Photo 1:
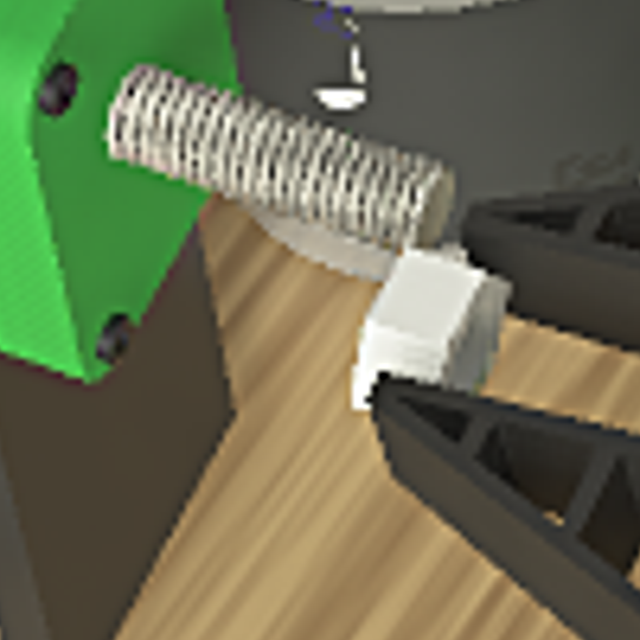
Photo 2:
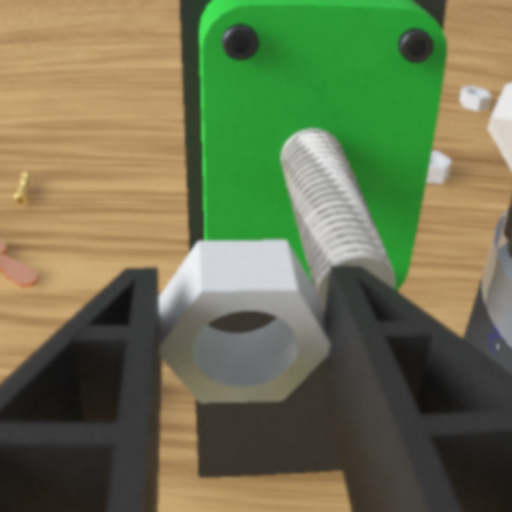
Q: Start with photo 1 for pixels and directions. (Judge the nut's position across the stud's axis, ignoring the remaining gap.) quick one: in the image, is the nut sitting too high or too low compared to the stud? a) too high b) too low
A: b
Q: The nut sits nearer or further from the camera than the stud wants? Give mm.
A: Nearer, 7.3 mm.
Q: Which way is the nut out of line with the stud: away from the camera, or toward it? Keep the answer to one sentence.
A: It is out of line toward the camera.
